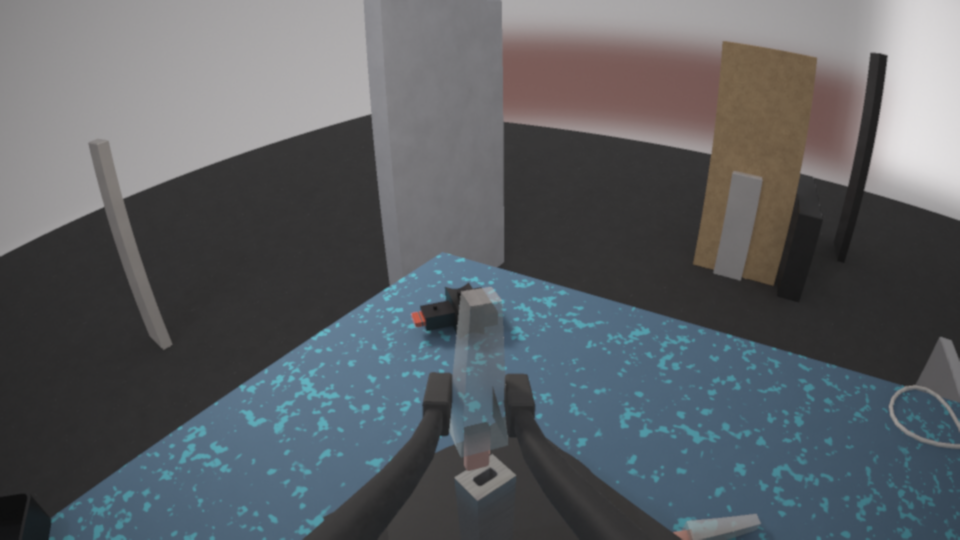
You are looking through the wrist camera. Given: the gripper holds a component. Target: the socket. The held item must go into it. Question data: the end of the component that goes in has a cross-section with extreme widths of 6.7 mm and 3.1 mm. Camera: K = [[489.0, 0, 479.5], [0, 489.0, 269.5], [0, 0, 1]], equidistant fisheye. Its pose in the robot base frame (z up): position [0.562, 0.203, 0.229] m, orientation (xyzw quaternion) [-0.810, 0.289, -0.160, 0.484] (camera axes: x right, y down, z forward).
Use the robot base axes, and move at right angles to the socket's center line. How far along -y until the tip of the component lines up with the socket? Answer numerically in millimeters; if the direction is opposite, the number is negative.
-1
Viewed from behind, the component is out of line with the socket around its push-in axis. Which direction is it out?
Clockwise
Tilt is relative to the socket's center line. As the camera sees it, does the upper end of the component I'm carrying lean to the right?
Yes
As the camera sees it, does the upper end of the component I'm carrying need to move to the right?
No
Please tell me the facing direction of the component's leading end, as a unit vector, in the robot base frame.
[-0.04, 0.02, -1.00]
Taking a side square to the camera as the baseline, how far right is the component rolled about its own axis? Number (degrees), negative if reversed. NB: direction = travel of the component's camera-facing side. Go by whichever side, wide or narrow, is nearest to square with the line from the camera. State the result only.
21
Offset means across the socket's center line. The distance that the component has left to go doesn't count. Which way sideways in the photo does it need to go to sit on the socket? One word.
right
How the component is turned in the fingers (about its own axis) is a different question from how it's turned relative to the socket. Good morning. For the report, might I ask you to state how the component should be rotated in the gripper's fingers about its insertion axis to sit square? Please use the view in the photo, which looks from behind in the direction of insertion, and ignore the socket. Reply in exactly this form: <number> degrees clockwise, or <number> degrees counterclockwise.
20 degrees clockwise
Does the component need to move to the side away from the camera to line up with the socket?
Yes
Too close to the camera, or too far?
Too close.
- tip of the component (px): (476, 464)
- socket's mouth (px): (485, 476)
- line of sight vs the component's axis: 39°
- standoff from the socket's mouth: 10 mm
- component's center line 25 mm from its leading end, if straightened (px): (473, 401)
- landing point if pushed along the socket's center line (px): (477, 484)
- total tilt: 3°
